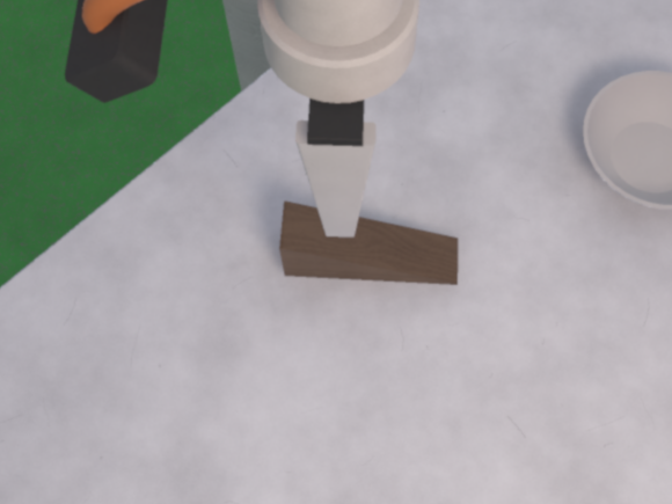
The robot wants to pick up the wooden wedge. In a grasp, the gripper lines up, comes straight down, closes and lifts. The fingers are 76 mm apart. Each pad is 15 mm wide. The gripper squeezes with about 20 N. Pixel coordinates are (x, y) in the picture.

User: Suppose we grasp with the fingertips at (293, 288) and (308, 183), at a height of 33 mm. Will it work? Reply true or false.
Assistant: true
